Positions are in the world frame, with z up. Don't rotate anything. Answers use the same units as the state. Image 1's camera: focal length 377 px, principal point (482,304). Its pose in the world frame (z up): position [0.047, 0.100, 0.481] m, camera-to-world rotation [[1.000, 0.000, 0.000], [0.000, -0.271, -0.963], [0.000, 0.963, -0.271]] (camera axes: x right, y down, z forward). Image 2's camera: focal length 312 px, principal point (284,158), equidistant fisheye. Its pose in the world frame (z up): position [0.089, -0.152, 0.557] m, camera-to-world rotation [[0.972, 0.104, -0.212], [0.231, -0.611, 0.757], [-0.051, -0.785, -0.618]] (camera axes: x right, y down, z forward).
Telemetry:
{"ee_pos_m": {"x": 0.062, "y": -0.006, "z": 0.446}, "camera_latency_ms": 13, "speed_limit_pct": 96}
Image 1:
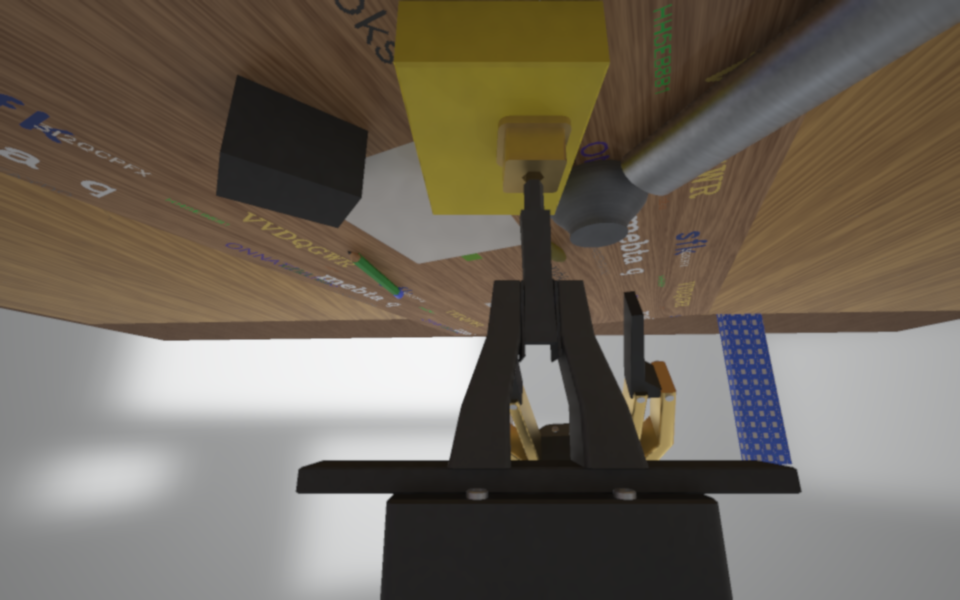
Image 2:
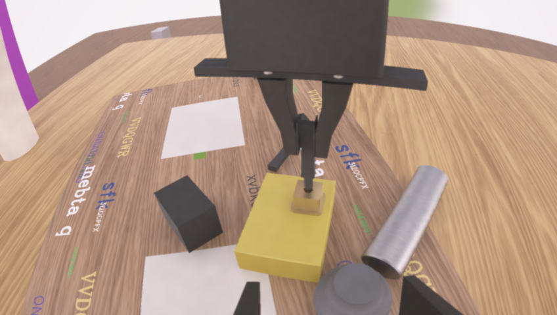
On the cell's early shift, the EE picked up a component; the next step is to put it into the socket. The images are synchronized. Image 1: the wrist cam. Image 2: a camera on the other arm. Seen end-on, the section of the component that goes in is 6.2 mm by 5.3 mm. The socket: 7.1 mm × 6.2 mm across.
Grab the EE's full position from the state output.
{"x": 0.062, "y": -0.006, "z": 0.446}
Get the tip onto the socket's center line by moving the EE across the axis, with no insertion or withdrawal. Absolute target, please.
{"x": 0.062, "y": -0.006, "z": 0.446}
